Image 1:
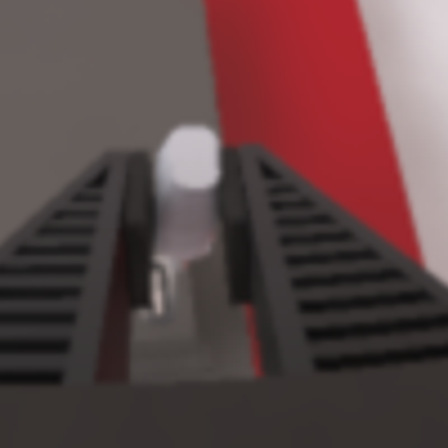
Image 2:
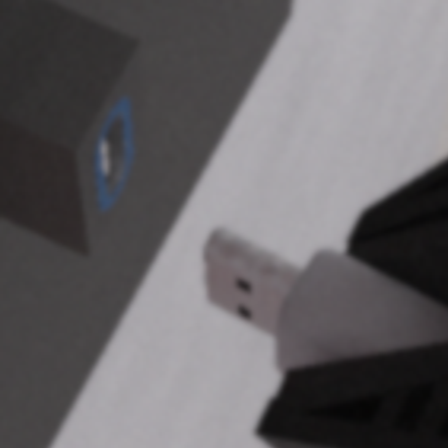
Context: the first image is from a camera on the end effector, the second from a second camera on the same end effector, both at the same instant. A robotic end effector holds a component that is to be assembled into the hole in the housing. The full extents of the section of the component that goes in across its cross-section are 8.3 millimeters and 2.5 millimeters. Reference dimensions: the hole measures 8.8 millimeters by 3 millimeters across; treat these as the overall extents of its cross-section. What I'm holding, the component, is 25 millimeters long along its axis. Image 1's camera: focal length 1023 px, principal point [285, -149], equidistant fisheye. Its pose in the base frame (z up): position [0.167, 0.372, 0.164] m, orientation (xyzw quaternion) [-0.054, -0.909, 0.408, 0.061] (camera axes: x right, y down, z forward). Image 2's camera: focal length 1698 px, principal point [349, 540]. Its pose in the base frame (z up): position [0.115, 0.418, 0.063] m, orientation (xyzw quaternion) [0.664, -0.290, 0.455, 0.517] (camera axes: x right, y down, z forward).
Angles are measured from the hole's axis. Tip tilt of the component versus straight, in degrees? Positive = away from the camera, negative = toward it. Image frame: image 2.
+6°
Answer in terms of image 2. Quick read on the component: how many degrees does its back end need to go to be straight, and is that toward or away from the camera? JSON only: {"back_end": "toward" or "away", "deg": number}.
{"back_end": "away", "deg": 6}
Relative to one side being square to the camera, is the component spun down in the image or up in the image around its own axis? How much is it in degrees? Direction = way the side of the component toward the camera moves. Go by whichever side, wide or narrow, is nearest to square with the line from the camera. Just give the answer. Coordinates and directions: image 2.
Up, 26°
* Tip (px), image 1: [177, 243]
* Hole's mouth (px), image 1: [157, 289]
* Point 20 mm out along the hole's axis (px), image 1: [151, 224]
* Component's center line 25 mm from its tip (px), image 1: [194, 157]
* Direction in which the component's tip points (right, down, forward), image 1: [-0.16, 0.70, 0.70]
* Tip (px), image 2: [212, 263]
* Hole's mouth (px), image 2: [113, 155]
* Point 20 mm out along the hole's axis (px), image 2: [376, 276]
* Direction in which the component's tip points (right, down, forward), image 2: [-0.87, -0.47, 0.15]
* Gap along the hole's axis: 0.91 cm
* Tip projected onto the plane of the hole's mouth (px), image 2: [94, 209]
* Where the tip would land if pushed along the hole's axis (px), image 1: [178, 272]
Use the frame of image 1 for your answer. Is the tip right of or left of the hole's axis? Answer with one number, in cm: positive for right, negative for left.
0.31
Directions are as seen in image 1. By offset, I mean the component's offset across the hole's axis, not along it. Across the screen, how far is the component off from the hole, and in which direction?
3.1 mm to the right
